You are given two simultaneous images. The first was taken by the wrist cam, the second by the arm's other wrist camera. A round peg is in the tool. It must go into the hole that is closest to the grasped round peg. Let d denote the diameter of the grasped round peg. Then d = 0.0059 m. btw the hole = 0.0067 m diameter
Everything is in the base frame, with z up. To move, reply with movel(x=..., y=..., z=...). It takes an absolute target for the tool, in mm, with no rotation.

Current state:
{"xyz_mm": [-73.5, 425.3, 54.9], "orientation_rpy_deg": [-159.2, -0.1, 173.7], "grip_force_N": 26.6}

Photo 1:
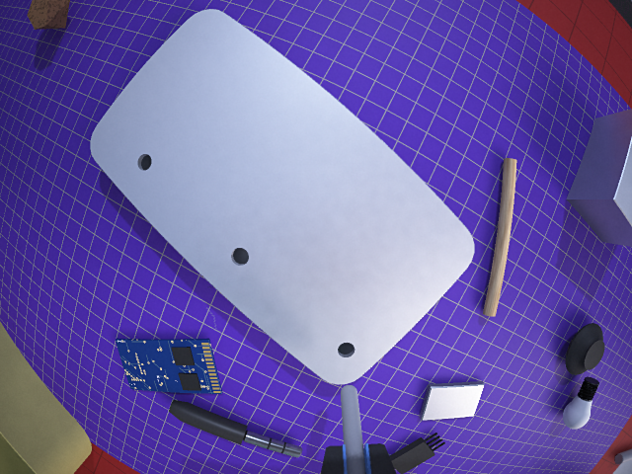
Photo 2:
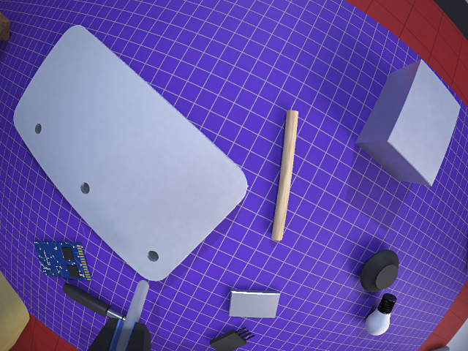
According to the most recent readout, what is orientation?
[-159.2, -0.1, 173.7]

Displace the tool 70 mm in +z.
movel(x=-73.5, y=425.3, z=124.9)
